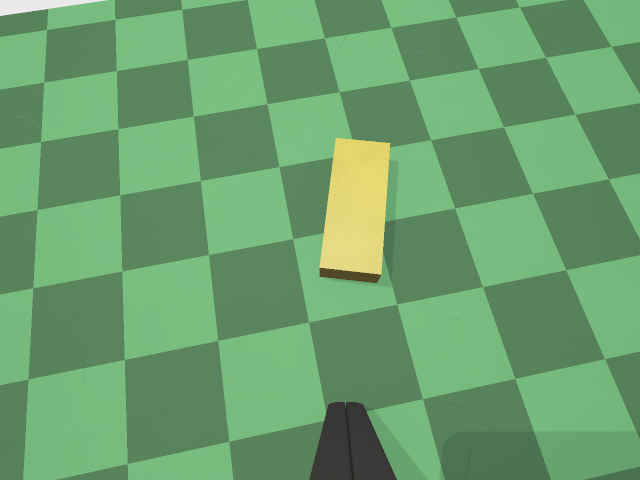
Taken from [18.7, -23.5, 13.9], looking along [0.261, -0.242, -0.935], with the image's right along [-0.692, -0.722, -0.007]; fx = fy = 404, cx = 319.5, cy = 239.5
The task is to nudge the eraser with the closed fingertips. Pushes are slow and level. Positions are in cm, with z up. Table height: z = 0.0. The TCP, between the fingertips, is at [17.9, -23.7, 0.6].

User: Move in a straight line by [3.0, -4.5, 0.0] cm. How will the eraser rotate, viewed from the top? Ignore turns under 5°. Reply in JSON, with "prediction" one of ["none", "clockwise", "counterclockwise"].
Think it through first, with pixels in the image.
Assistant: The push goes from [345, 410] to [376, 244].
In the image, it goes mostly up.
The center of mass is at [355, 208].
The push's line passes right of the center of mass.
Pushing up, right of the center of mass, turns it counterclockwise.
Answer: {"prediction": "counterclockwise"}
